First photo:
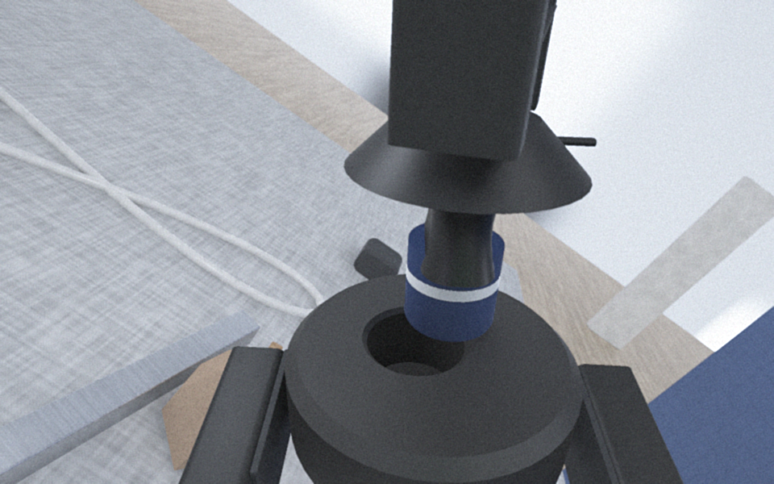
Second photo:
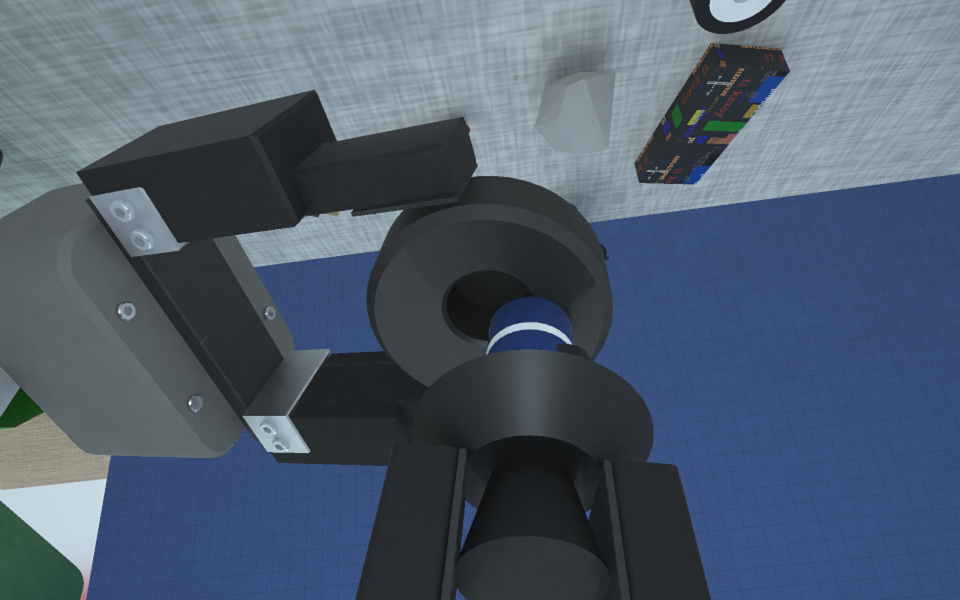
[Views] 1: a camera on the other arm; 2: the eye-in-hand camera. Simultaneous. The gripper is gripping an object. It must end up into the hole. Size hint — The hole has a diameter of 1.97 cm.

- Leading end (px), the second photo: (530, 329)
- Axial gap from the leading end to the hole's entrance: 0.2 mm
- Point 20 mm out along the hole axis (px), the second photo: (483, 370)
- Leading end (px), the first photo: (448, 314)
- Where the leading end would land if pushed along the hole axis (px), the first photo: (448, 315)
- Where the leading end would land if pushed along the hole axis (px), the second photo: (530, 328)
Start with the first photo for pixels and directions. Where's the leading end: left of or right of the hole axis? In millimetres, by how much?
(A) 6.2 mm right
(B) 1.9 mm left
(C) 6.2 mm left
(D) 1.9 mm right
A
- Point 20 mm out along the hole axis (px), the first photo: (422, 249)
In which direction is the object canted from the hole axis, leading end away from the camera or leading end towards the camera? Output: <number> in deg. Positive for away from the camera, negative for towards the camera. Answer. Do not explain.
0
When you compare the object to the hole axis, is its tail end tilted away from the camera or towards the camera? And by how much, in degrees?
0°
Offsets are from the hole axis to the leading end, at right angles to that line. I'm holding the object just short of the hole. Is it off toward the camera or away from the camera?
It's off away from the camera.
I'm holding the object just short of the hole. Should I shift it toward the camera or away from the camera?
I should shift it toward the camera.
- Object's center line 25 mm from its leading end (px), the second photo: (530, 408)
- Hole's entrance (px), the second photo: (488, 310)
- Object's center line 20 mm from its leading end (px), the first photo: (457, 231)
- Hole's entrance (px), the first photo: (415, 337)
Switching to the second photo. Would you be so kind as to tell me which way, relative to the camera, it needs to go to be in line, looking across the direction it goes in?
Toward the camera
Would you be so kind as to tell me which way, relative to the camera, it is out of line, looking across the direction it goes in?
Away from the camera
